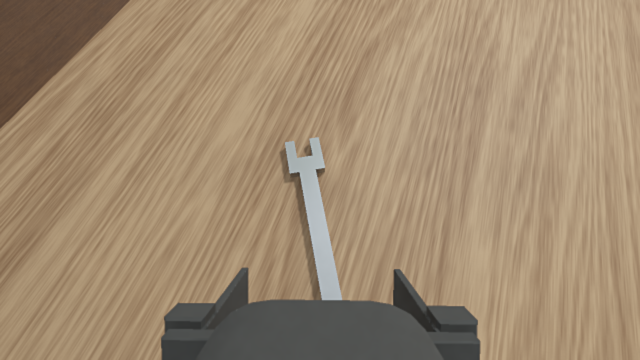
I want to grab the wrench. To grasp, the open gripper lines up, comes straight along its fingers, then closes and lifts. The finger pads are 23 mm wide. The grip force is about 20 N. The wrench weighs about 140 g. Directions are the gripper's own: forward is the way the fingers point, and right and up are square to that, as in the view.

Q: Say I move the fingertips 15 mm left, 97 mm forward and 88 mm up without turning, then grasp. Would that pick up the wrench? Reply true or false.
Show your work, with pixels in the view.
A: Open fingertips: (257, 134) and (349, 135)
Their height above the table: 17 mm
Way in: clear.
Between the pads: nothing. They close 5 mm short of it.
Answer: false

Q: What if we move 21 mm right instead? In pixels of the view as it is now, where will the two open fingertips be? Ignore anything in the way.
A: (289, 288) and (433, 290)

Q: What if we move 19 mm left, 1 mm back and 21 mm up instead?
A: (212, 247) and (357, 249)

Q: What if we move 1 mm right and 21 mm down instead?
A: (251, 327) and (393, 329)
